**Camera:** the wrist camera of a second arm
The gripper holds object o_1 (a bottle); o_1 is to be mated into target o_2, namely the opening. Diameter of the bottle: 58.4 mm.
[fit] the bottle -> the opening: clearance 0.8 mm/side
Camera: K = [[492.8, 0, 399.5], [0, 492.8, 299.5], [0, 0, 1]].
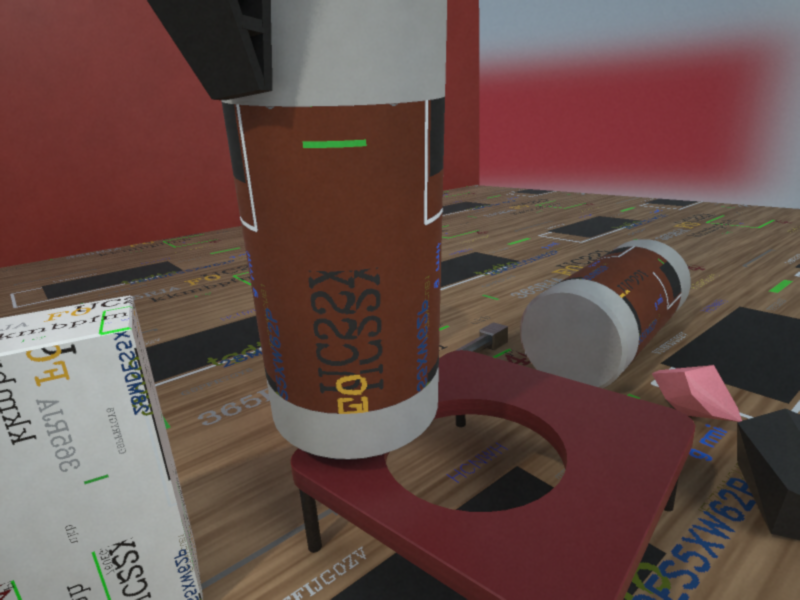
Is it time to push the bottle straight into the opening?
Not yet. Swing the bottle's tail end 2° left and 6° to the far side, pivoting on its bottom. Shift the bottle 39.7 mm right and 14.9 mm to the near side. Then push it straight in.

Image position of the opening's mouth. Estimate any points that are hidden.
(473, 445)

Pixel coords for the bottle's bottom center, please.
(356, 403)

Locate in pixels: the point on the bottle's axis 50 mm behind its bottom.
(347, 275)

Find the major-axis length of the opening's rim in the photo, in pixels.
183 px

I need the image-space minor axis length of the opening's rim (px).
112 px

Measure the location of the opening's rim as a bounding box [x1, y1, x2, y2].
[384, 398, 567, 512]

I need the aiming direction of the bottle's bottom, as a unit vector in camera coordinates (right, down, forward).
[0.01, 0.90, 0.44]

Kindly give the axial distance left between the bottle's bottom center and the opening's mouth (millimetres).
9.5 mm

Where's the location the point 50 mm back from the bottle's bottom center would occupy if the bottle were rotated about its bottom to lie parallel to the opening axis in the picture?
(343, 270)

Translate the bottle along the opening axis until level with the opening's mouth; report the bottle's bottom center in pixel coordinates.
(358, 426)

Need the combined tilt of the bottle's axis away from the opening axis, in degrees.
7°
